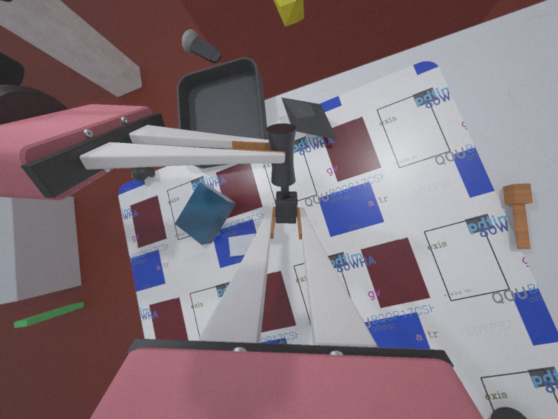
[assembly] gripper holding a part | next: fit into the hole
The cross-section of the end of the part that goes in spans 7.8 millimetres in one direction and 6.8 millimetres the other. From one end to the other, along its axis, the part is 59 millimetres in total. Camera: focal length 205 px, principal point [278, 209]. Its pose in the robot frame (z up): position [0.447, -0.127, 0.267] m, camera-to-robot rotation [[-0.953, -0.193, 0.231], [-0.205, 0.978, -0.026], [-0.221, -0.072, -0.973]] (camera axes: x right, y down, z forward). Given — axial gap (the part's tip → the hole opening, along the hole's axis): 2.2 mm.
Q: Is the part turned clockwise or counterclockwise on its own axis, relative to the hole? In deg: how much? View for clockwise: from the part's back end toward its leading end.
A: Unclear from this view: somewhere between 19° clockwise and 26° counterclockwise. I'd look again from closer, or from another side.
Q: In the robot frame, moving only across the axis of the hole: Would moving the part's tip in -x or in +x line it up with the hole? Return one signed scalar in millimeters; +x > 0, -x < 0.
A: -1.3
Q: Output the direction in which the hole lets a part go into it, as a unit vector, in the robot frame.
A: [0.00, 0.75, -0.66]
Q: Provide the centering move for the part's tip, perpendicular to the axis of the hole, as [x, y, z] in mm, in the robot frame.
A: [-1.3, -2.7, -3.0]
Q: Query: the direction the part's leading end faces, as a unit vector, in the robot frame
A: [-0.02, 0.68, -0.74]
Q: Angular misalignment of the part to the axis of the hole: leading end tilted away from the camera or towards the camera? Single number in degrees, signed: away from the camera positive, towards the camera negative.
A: 5
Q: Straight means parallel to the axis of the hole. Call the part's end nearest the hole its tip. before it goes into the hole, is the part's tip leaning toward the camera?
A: no
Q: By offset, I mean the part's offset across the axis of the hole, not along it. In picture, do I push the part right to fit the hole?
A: Yes
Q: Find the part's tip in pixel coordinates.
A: [283, 196]
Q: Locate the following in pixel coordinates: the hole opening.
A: [286, 196]
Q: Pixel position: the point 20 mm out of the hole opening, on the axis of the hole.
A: [287, 176]
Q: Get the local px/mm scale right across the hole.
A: 1.2
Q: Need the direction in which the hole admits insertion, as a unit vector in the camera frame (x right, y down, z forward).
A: [-0.01, 0.78, 0.63]
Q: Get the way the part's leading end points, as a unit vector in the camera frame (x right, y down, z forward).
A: [0.05, 0.72, 0.69]
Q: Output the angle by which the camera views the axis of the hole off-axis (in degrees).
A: 55
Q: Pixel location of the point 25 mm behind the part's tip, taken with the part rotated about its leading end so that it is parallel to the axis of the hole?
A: [284, 170]
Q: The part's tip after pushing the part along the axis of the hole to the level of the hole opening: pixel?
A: [283, 198]
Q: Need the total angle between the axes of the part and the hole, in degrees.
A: 6
